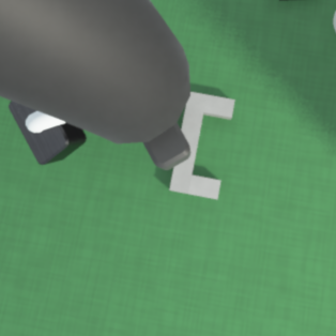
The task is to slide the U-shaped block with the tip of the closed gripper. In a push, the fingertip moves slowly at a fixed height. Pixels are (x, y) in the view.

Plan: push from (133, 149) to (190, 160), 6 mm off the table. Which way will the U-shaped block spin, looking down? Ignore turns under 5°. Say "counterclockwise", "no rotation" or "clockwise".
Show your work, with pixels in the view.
In the view, it goes mostly right.
The center of mass is at (197, 143).
The push's line passes below the center of mass.
Pushing right, below the center of mass, turns it counterclockwise.
Answer: counterclockwise
